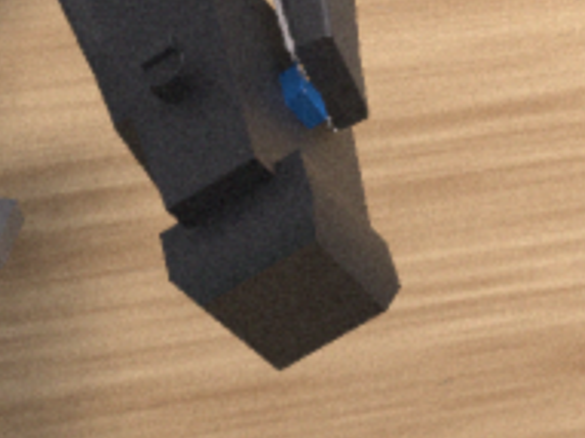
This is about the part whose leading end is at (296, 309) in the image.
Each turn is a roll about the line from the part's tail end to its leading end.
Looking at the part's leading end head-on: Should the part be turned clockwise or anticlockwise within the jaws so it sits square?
Clockwise

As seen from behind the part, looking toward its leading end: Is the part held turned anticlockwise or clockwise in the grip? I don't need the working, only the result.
Clockwise
